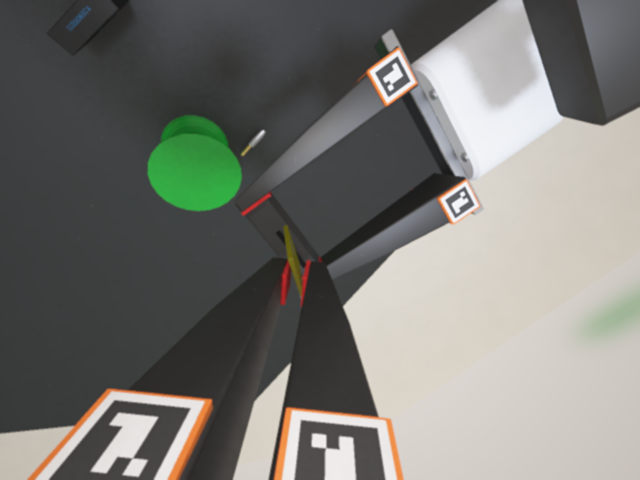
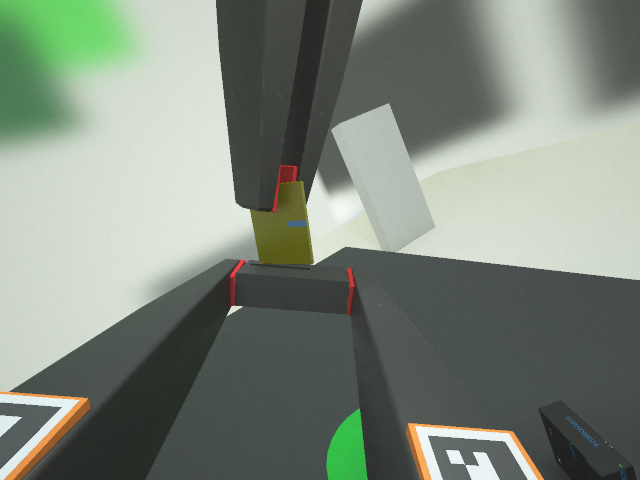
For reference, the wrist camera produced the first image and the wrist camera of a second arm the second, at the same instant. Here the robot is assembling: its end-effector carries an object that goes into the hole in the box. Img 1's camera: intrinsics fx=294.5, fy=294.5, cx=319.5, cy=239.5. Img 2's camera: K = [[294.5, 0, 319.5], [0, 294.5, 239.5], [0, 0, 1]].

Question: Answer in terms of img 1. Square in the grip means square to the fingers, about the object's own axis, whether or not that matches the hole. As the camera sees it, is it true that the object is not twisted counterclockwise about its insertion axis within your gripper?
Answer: No

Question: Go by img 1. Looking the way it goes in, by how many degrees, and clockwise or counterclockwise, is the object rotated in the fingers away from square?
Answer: It's rotated 18° counterclockwise away from square.

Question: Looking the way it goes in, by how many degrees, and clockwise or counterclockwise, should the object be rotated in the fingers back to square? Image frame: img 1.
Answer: It should be rotated 18° clockwise back to square.

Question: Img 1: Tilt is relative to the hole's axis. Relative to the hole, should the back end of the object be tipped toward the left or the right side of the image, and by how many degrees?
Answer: Toward the left side, 12 degrees

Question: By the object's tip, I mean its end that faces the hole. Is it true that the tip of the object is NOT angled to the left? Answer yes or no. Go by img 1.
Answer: no

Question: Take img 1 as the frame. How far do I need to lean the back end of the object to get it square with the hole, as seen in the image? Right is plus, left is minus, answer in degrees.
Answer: -12°

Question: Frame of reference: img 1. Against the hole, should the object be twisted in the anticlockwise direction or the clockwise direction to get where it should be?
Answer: anticlockwise

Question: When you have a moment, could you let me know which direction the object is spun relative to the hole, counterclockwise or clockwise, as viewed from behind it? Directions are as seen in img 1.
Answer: Clockwise

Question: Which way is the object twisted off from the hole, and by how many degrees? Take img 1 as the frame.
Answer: Clockwise, 21°

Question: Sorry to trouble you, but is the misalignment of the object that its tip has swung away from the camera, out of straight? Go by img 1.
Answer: No

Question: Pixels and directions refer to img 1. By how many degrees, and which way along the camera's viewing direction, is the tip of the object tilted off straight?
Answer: 4° toward the camera

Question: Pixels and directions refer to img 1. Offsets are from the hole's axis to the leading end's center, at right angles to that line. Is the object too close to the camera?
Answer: Yes.

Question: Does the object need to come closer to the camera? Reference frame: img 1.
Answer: No.
